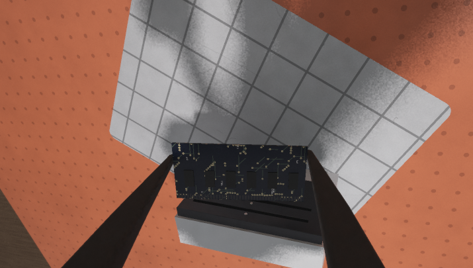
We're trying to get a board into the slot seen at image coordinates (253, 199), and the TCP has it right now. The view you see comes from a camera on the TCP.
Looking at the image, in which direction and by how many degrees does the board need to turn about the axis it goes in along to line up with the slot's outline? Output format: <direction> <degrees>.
clockwise 16
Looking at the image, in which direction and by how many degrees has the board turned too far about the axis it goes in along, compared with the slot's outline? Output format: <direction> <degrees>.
counterclockwise 16
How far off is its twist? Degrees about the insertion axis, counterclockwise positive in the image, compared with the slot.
+16
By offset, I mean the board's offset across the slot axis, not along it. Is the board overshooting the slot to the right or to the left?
left
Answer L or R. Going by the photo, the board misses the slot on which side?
L
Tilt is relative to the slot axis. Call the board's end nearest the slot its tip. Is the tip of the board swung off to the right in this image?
No.
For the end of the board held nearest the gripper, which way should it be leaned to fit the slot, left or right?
left
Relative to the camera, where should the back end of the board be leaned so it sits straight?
Toward the camera
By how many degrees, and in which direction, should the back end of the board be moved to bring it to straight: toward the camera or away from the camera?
9°, toward the camera
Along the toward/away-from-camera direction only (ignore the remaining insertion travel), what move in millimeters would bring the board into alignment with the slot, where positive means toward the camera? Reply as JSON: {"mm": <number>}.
{"mm": -16.7}
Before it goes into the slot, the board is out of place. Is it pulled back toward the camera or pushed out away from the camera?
Pulled back
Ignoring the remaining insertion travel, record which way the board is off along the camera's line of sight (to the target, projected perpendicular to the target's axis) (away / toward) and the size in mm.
Toward, 16.7 mm
